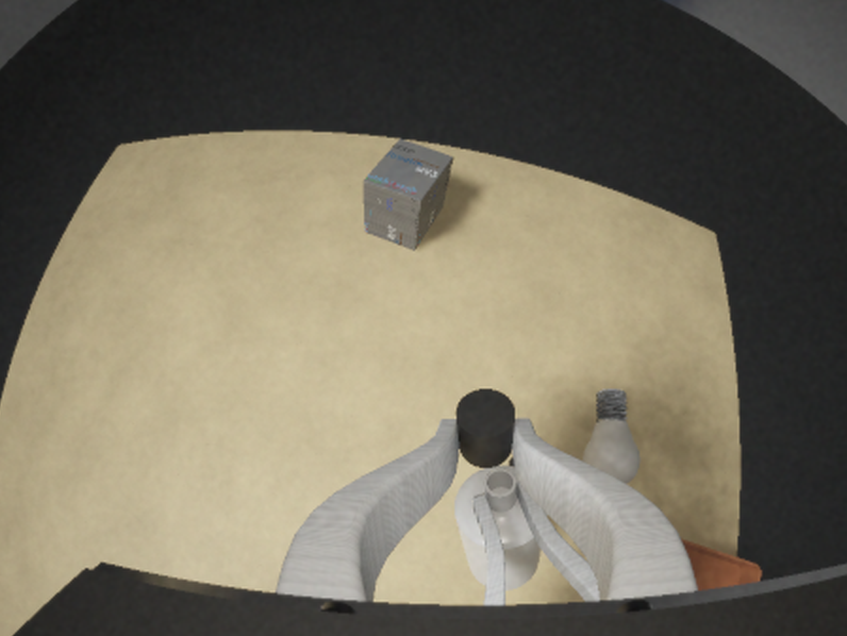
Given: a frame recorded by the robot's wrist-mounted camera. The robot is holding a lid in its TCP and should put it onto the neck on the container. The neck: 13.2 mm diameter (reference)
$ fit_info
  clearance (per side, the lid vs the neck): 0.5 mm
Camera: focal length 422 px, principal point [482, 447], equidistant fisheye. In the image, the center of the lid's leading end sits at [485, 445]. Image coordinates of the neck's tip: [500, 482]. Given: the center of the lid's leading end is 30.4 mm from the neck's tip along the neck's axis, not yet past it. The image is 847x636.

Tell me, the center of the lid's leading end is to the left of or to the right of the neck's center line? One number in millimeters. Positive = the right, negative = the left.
-4
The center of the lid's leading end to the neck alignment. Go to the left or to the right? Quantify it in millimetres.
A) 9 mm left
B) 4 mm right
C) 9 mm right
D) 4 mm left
B
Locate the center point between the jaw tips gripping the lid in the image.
[485, 435]
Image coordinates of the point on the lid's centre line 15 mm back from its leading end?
[485, 421]
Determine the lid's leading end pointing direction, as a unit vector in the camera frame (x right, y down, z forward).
[0.01, 0.51, 0.86]
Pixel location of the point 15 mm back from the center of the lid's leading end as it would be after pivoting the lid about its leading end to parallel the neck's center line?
[483, 418]
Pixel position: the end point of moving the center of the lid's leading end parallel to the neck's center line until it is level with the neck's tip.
[489, 487]
